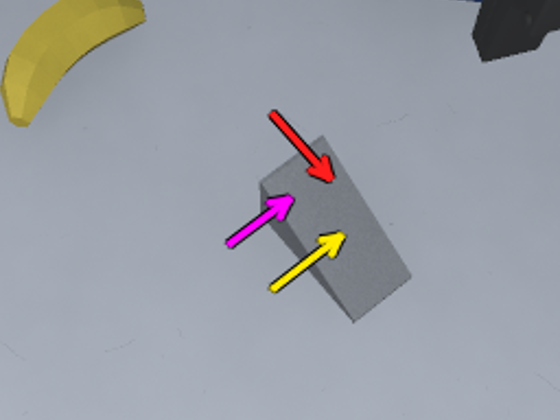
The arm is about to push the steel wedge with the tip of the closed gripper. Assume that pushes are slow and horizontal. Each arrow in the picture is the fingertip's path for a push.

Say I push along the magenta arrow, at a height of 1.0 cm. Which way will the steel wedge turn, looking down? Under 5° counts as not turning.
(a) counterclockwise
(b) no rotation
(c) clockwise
c
